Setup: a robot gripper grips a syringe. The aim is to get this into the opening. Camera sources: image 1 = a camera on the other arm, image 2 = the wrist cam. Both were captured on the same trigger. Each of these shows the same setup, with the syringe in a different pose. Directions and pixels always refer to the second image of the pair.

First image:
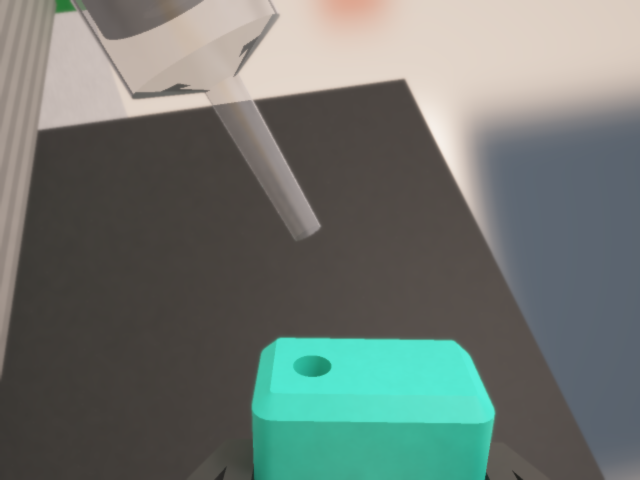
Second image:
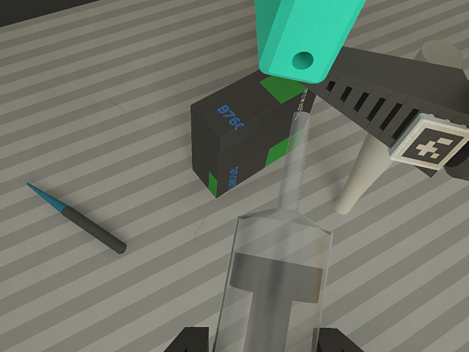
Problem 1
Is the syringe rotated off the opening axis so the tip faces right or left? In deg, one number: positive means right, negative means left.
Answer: 17
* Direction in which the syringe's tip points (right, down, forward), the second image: [0.18, -0.97, 0.18]

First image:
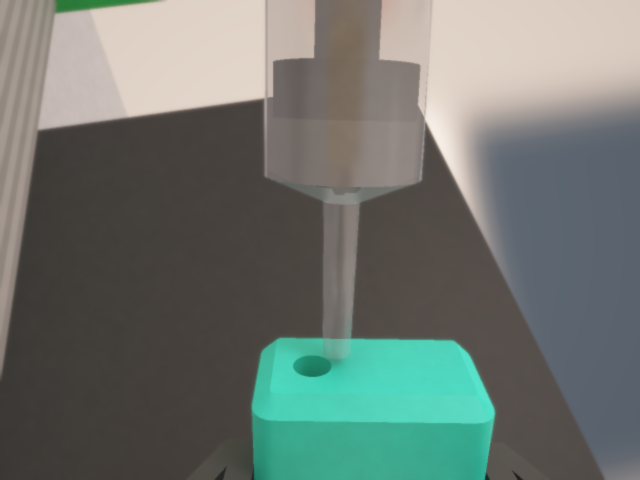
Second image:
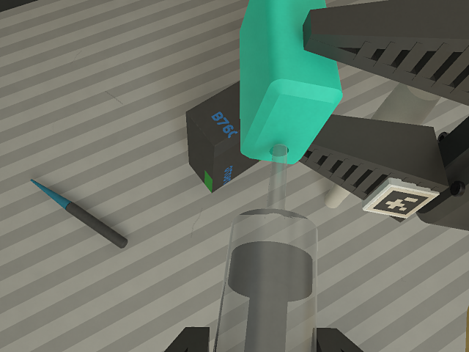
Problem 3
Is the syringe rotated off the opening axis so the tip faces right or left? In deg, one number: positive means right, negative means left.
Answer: 7
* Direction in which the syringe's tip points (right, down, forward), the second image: [0.12, -0.82, 0.56]

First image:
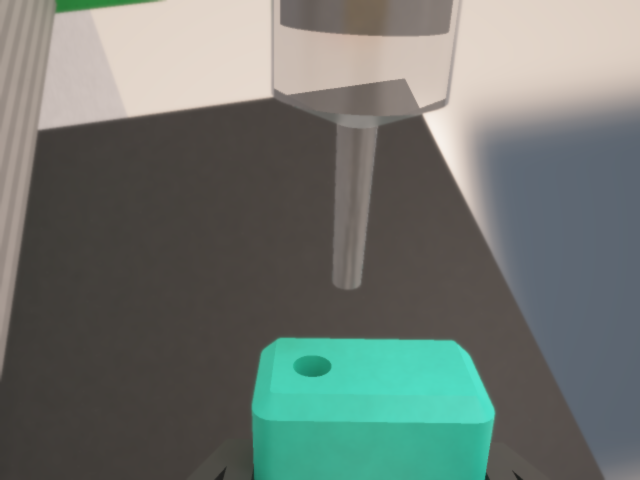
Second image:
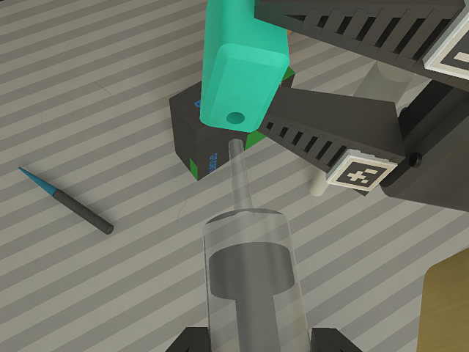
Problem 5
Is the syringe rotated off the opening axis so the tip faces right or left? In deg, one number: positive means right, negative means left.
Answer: -6
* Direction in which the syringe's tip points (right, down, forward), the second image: [-0.09, -0.84, 0.53]

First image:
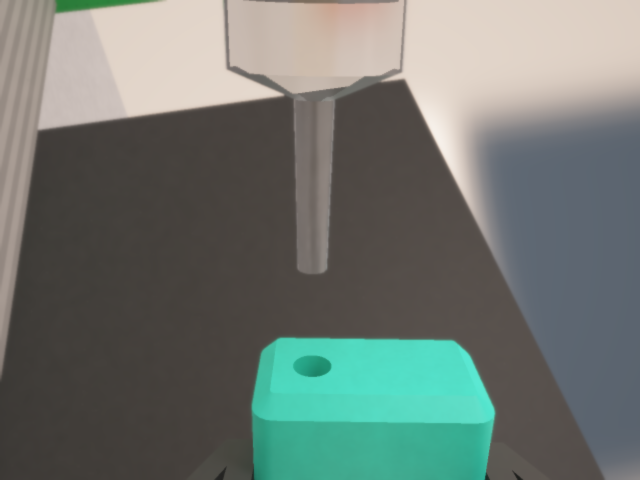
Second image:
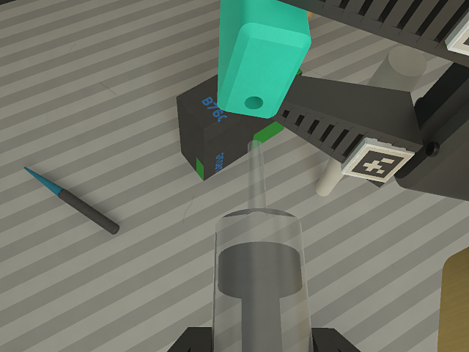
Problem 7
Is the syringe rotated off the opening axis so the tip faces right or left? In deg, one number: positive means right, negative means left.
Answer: 0
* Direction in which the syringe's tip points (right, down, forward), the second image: [0.00, -0.84, 0.55]

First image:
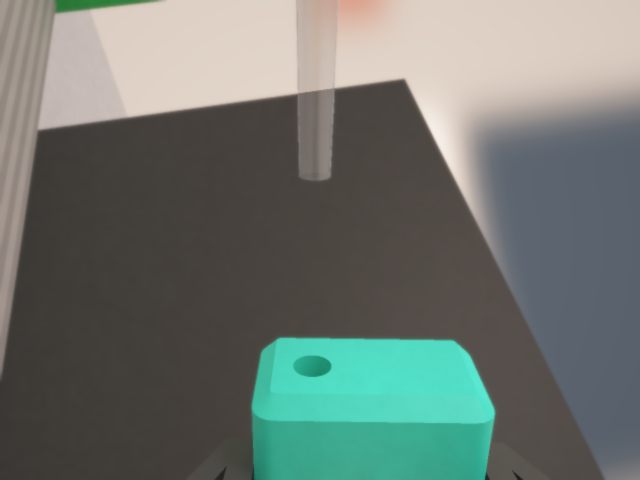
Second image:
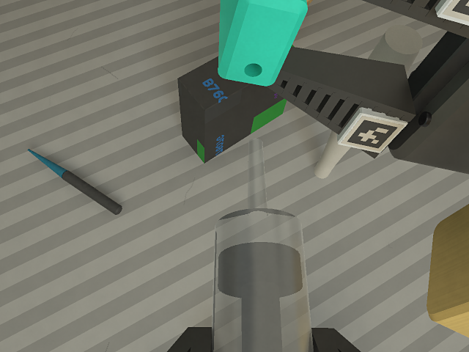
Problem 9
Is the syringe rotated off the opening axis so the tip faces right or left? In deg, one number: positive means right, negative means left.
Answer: 0
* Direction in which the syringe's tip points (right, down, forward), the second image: [0.00, -0.85, 0.53]

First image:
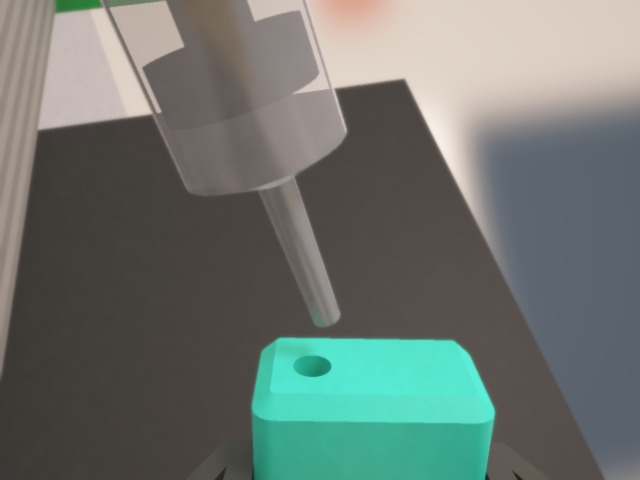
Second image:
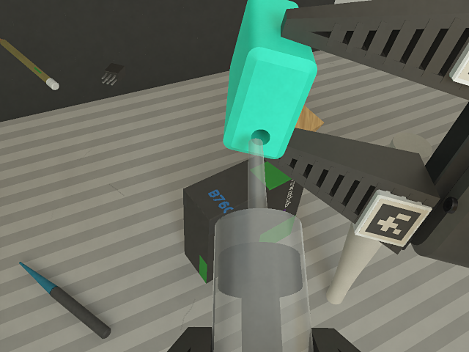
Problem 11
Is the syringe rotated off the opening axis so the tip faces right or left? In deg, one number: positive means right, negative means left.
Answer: 0
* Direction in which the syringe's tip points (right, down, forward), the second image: [0.00, -0.85, 0.53]
